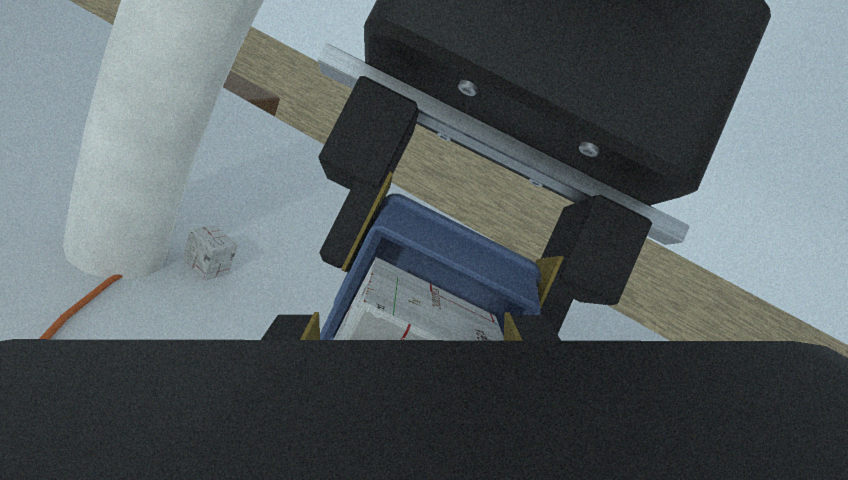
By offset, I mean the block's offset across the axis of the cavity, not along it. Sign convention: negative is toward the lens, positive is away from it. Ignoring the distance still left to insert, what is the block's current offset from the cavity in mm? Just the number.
-1.4
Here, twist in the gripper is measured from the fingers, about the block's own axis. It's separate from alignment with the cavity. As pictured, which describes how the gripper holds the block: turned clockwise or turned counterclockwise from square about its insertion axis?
It's held turned clockwise from square.
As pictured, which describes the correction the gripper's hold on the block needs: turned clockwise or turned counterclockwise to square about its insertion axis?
It needs to be turned counterclockwise.
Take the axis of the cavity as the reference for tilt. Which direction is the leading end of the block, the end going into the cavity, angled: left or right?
left
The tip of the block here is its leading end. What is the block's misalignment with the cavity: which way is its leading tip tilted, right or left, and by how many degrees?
Left, 6 degrees
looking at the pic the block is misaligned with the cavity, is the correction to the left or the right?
to the right
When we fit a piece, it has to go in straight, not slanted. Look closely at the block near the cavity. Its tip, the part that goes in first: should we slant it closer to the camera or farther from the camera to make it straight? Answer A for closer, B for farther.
A
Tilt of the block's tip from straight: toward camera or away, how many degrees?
Away, 10°
